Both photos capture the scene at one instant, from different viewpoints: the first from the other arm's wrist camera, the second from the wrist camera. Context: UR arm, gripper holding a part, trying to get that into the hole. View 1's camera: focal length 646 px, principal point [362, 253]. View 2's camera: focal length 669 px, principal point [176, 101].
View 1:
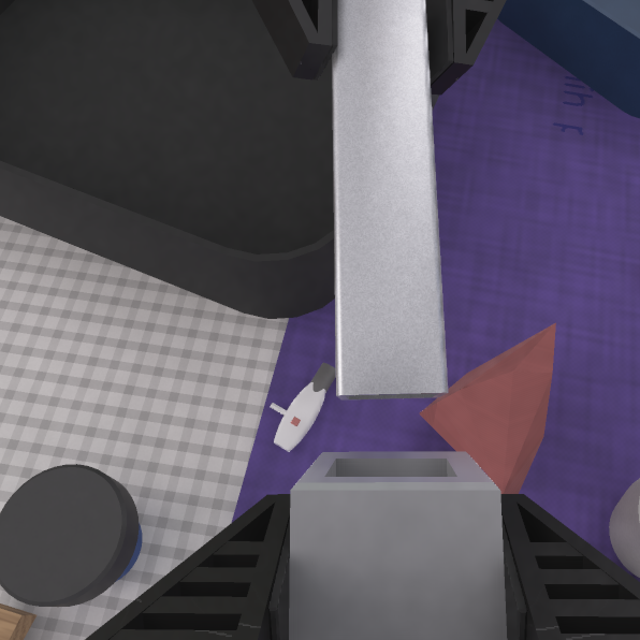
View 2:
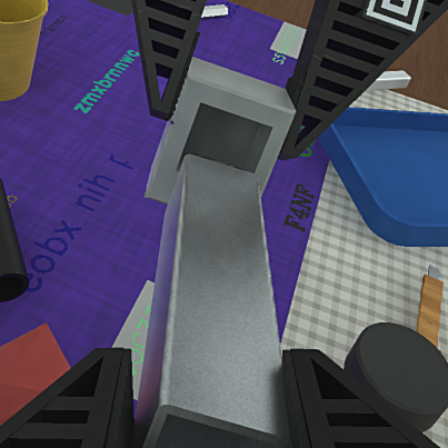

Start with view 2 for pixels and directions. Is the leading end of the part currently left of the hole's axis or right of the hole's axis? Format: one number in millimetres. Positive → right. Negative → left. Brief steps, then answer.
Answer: Tip at [210, 196], hole at [223, 149]
Gap along the axis ≈ 11.4 mm
Pushed straight in, it lands at [210, 180]
Its miss has a component of 14.1 px left
Scale that way ≈ 3.63 px/mm
Offset = 14.1 / 3.63 = 3.9 mm
Answer: -3.9
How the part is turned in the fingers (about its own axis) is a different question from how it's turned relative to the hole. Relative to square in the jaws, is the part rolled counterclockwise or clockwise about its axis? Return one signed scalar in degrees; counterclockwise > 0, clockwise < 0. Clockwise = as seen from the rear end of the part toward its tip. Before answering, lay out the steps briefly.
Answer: Across its tip, its midline runs from [174, 185] to [247, 208]
Square in the fingers, that would run from [172, 196] to [249, 197]
So it's rolled about 19° clockwise
Answer: -19
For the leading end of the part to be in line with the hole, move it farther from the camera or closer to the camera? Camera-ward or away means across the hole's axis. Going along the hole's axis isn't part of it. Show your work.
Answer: View 2: tip at [210, 196], hole at [223, 149]
View 1: tip at [391, 396], hole at [390, 466]
Let g be the gap along the axis, d the offset away from view 2's camera, and s the offset to the right in view 2
s ≈ -3.9 mm
In view 2 it looks 12.2 mm out along the axis: 0.32 g + 0.95 d + 0.03 s = 12.2
In view 1 it looks 12.7 mm out along the axis: 0.99 g + 0.13 d - 0.05 s = 12.7
Solving: g = 11.4 mm, d = 9.1 mm
Answer: Closer
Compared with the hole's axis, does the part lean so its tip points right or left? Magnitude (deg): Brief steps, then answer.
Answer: Tip at [210, 196]
50 mm back along its center line: [208, 321]
If it were straight, that would be at [211, 300]
The difference has a component of 3.7 px left
At about 5.26 px/mm, that's 3.7 / 5.26 = 0.7 mm
Its rear end leans asin(0.7 / 50) = 1° that way, so its tip points right
Answer: 1 deg right
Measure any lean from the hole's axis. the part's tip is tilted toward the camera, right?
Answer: yes
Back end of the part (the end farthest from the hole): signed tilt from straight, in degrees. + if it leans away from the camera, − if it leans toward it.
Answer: 5°
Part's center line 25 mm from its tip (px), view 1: [386, 269]
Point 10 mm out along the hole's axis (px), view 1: [389, 407]
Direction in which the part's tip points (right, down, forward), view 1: [0.02, 0.96, -0.26]
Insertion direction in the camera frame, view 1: [0.01, 0.98, -0.18]
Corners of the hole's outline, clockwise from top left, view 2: [200, 102], [272, 127], [246, 194], [175, 170]
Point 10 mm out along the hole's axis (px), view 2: [224, 161]
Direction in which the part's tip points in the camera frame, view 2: [0.06, -0.34, 0.94]
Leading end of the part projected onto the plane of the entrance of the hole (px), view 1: [392, 458]
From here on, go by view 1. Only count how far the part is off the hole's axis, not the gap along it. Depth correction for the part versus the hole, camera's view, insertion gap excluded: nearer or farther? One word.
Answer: nearer
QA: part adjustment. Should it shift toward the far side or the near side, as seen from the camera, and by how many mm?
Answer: Near side, 9.9 mm
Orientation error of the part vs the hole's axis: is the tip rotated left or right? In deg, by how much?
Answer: 1 deg right
